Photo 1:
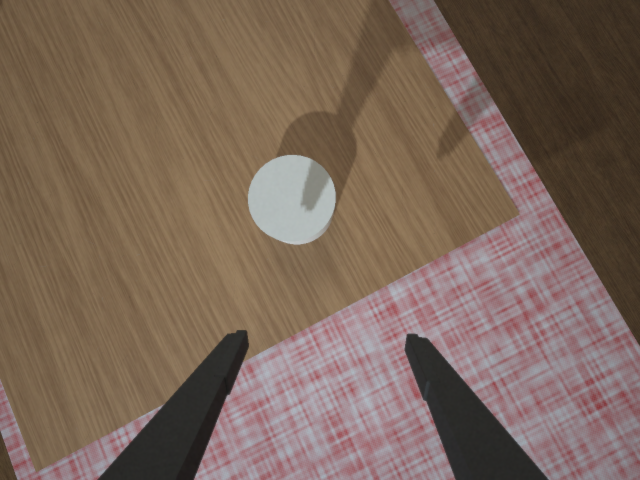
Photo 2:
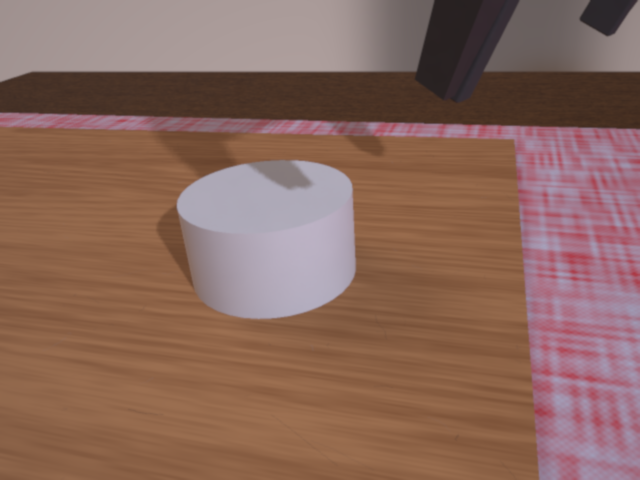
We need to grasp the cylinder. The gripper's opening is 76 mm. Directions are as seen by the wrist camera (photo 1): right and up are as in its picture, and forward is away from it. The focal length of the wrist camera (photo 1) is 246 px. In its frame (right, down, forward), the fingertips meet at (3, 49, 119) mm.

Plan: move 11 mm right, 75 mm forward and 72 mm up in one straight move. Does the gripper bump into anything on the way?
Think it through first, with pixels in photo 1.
Path of the gripper's tip: (326, 340) to (338, 209)
Height above the table: 85 mm to 16 mm
After 76 mm, a finger hits the cylinder at (278, 239).
Answer: Yes

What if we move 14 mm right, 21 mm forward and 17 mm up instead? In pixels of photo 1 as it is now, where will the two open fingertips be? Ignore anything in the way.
(282, 293) and (416, 295)

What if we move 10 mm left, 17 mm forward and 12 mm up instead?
(239, 304) and (377, 306)

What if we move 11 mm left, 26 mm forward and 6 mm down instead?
(242, 330) and (371, 333)
